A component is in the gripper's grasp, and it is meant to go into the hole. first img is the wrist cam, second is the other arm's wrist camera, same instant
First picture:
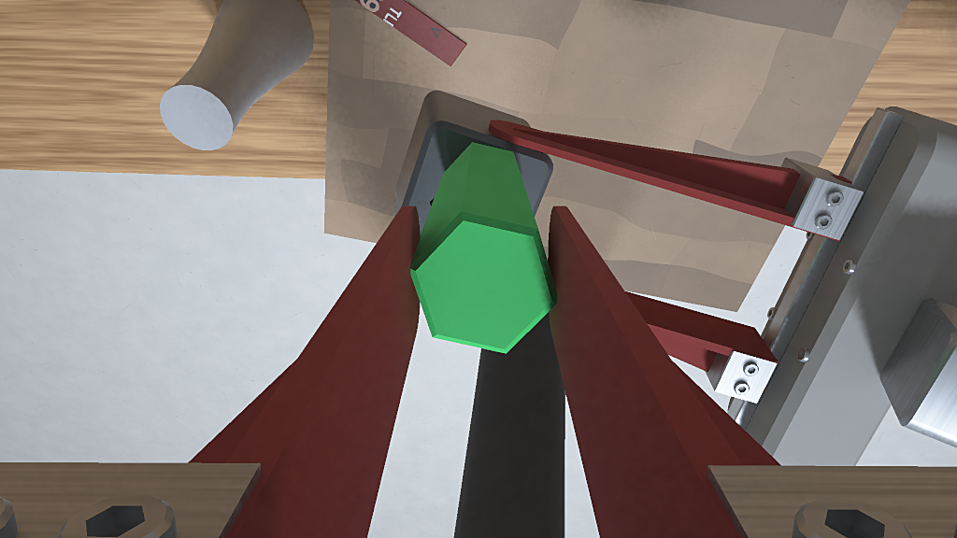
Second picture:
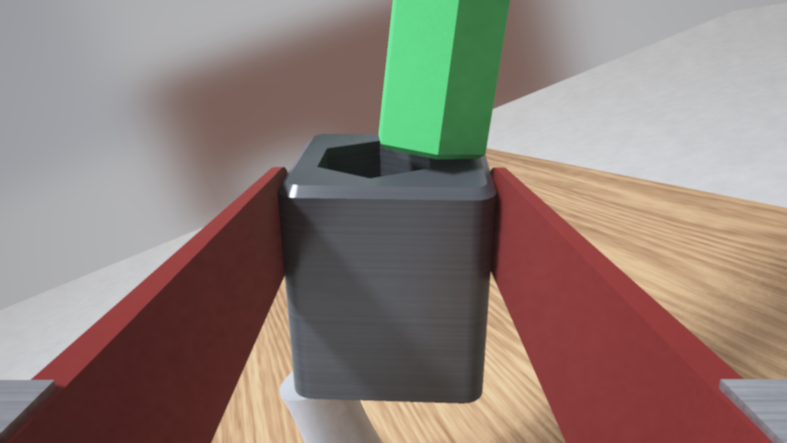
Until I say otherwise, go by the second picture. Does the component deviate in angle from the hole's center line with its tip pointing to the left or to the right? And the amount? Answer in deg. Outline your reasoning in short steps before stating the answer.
Tip at [429, 149]
20 mm back along its center line: [441, 60]
If it were straight, that would be at [431, 60]
The difference has a component of 10.6 px to the right
At about 4.56 px/mm, that's 10.6 / 4.56 = 2.3 mm
Its back end leans asin(2.3 / 20) = 7° that way, so its tip points to the left
Final answer: left, 7 deg
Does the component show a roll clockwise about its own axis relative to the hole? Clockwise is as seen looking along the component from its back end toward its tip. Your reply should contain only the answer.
no
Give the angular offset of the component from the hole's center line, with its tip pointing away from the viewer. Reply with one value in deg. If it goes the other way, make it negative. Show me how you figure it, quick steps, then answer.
If it were straight, the component would be seen about 73° from end-on
It's seen about 81° from end-on
Its back end leans 81 - 73 = 8° away from the viewer, so its tip points toward the viewer
Final answer: -8
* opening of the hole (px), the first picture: [471, 214]
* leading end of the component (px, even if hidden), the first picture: [484, 181]
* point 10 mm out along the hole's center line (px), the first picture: [473, 225]
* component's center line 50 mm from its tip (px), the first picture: [484, 212]
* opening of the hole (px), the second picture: [375, 157]
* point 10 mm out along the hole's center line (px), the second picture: [374, 115]
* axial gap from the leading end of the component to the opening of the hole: 2.2 mm
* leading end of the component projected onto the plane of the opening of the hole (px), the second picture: [429, 158]
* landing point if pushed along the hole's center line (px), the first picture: [483, 179]
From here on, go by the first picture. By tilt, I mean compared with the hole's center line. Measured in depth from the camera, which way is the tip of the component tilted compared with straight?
Away from the camera
